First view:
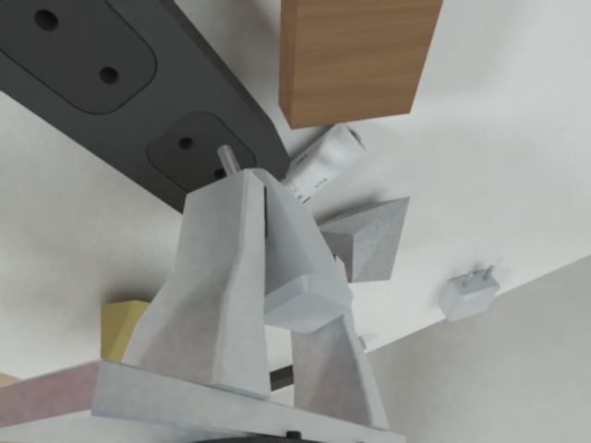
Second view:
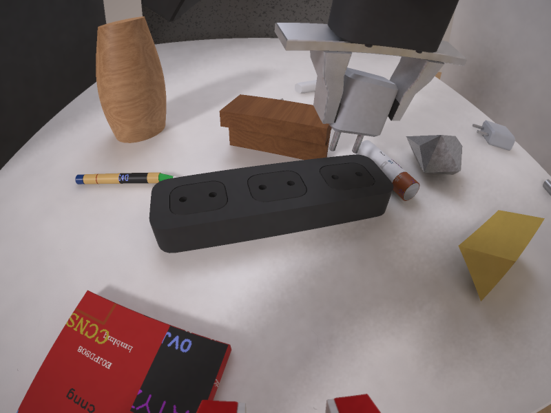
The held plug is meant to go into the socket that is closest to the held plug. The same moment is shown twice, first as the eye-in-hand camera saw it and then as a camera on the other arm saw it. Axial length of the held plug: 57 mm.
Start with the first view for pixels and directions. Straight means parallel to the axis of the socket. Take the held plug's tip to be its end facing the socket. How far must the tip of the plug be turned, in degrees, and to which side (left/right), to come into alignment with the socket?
4.8 degrees, right
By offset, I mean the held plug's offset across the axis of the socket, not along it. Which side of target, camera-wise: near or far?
Near.
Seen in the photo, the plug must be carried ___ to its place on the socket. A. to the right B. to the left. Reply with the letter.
B
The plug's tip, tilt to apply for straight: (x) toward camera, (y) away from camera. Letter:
y
